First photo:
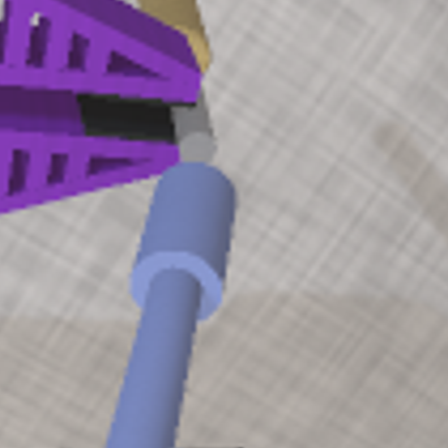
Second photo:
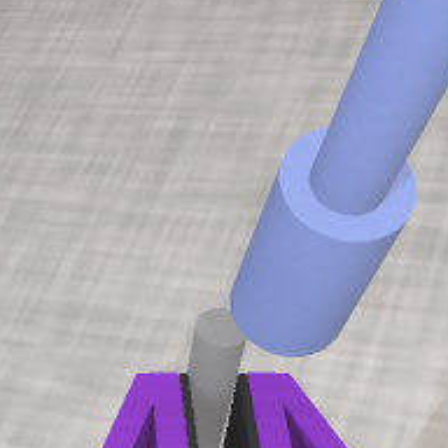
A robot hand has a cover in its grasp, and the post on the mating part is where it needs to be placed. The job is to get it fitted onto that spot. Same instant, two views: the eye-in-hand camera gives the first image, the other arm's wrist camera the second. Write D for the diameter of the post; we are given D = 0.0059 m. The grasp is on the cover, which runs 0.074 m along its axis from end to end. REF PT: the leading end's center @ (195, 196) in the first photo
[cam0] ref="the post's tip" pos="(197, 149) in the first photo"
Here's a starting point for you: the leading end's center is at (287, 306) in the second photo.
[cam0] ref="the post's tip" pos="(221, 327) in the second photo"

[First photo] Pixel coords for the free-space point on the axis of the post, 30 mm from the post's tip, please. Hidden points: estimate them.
(221, 269)
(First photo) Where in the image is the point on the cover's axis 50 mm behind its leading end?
(144, 428)
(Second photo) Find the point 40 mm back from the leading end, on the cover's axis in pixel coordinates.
(407, 61)
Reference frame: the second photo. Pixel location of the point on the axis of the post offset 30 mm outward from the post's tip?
(268, 114)
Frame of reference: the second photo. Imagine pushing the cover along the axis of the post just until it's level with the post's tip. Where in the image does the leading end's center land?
(283, 320)
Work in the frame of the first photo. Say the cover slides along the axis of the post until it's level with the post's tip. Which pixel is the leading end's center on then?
(194, 188)
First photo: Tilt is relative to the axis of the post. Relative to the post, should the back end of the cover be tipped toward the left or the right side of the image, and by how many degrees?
Toward the right side, 12 degrees
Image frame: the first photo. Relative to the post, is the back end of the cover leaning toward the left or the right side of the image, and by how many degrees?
Toward the left side, 12 degrees
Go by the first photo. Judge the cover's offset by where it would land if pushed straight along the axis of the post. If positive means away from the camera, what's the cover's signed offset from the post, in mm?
+6.9 mm
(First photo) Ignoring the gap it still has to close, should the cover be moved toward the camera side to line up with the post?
Yes
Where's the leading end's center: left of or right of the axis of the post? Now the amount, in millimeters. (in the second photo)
Right, 6.4 mm
